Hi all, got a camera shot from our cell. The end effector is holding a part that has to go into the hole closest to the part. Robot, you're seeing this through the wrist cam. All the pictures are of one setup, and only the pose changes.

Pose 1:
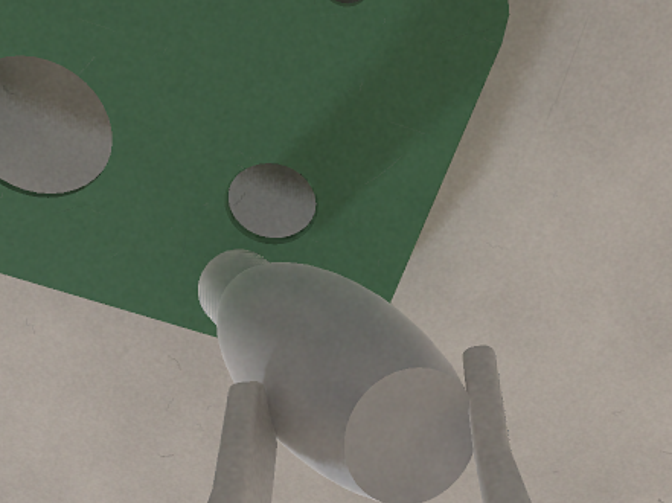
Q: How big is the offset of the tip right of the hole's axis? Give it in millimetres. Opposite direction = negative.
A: -2
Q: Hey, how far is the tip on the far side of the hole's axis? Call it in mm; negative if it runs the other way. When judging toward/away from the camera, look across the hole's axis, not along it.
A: 12
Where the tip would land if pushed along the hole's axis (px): [244, 258]
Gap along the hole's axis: 9 mm

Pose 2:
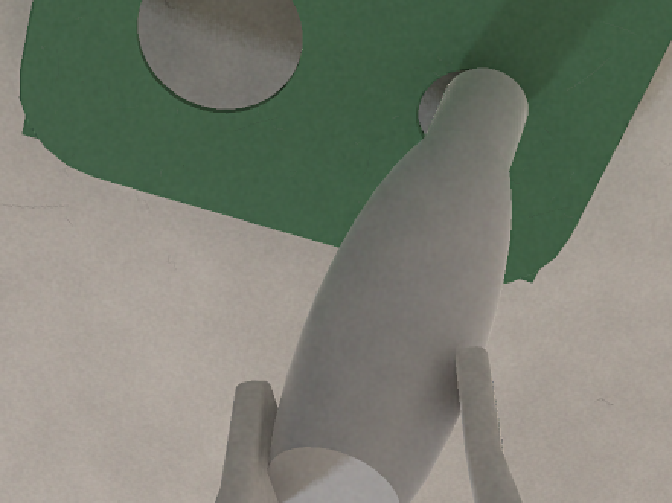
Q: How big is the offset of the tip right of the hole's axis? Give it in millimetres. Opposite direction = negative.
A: 4
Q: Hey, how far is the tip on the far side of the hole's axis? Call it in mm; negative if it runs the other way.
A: -3
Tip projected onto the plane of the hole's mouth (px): [484, 94]
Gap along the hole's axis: 3 mm

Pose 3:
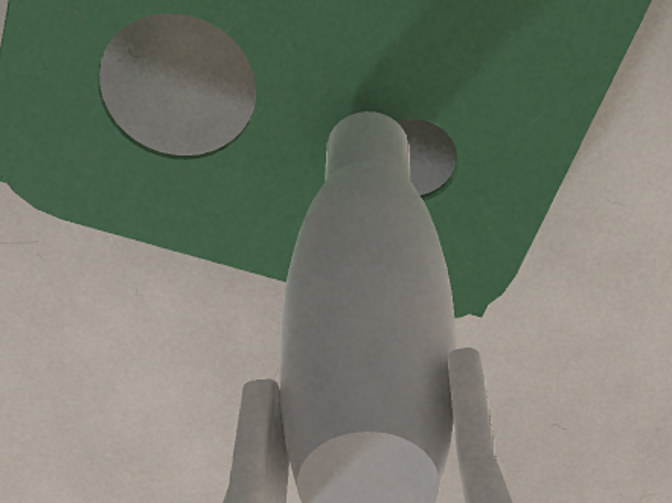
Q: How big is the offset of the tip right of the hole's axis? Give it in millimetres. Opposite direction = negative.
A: -7
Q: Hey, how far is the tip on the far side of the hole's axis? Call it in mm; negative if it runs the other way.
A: -5
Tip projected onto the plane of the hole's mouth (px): [367, 135]
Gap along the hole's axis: 4 mm
